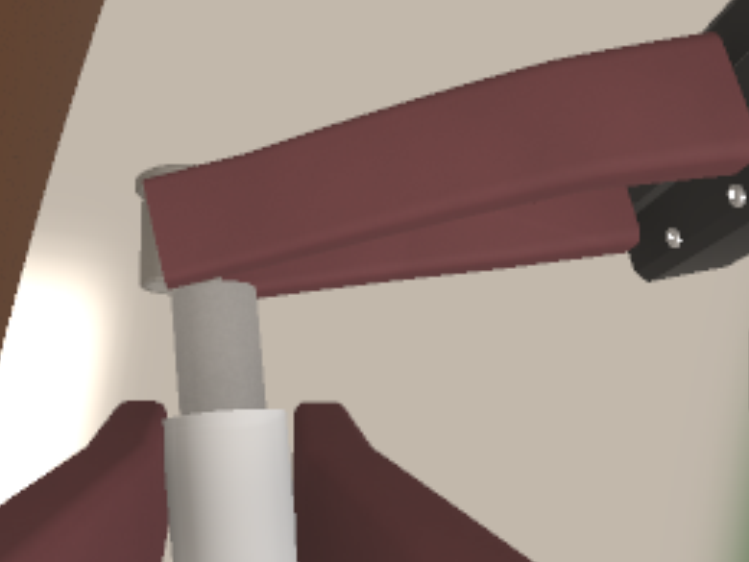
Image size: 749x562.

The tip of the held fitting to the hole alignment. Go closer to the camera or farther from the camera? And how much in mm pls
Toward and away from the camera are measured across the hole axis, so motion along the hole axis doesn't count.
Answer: Can't tell exactly from this view: probably between 44.0 mm farther and 56.0 mm farther. I'd look again from closer, or from another side.
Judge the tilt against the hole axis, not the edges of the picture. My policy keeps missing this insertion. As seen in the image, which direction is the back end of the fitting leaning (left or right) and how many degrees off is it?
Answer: Right, 5 degrees
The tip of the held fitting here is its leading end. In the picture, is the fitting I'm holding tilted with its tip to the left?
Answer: Yes
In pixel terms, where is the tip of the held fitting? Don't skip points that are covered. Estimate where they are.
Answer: (213, 291)
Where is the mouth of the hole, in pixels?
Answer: (180, 287)
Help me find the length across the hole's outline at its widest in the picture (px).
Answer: 66
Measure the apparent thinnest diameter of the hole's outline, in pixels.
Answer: 15
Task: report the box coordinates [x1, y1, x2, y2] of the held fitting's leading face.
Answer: [173, 281, 253, 300]
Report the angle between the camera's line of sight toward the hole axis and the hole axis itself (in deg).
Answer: 77
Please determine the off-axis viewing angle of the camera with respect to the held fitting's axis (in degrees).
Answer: 77
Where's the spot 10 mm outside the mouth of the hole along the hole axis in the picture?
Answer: (179, 333)
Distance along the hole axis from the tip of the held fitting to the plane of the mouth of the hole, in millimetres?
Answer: 12.2 mm
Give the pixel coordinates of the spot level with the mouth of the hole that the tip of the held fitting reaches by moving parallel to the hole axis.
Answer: (214, 215)
